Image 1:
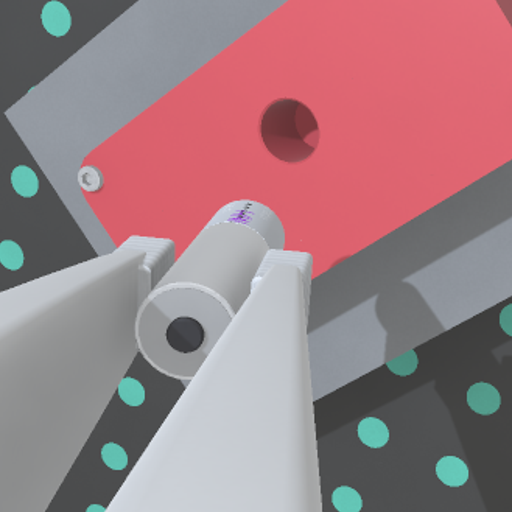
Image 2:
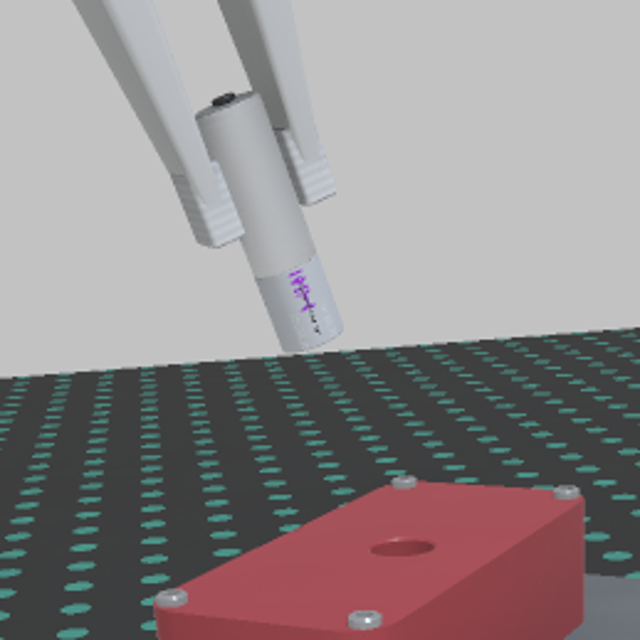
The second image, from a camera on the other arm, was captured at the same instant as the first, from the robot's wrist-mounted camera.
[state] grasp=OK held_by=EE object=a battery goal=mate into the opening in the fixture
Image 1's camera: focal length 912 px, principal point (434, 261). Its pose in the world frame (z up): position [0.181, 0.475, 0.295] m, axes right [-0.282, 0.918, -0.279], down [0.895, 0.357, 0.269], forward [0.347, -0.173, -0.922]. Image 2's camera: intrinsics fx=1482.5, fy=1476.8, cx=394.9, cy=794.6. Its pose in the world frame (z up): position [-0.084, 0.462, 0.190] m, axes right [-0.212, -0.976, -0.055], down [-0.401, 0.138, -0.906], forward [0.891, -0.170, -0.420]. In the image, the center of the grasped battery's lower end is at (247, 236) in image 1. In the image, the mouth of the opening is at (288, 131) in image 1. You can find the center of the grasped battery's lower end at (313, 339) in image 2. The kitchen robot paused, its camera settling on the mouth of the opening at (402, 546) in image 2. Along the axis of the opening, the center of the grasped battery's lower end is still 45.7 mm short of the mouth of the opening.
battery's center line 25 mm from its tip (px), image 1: (221, 277)
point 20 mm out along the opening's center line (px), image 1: (248, 144)
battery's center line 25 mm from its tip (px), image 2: (271, 226)
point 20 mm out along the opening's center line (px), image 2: (397, 458)
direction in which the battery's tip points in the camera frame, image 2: [0.32, 0.79, 0.52]
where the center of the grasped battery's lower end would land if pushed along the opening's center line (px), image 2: (329, 544)
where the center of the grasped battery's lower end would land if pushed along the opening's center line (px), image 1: (338, 188)
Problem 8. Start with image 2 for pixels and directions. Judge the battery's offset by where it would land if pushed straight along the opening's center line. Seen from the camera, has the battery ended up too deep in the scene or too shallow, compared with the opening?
Too deep
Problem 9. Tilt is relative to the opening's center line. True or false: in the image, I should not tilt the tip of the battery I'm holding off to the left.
False
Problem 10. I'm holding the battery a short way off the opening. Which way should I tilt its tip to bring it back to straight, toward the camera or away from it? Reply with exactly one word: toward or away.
toward
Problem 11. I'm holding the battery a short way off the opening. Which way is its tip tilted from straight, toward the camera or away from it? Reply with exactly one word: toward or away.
away
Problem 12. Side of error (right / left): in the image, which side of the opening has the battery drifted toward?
Left
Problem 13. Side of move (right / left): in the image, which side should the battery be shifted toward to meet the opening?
Right
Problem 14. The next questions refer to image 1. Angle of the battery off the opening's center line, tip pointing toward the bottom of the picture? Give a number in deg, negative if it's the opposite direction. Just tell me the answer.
-7
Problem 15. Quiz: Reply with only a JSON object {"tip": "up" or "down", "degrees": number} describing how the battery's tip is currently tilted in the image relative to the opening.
{"tip": "up", "degrees": 7}
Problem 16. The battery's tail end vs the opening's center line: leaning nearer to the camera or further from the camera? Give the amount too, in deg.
nearer, 16°
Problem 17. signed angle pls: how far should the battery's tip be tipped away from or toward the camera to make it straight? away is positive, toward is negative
-16°
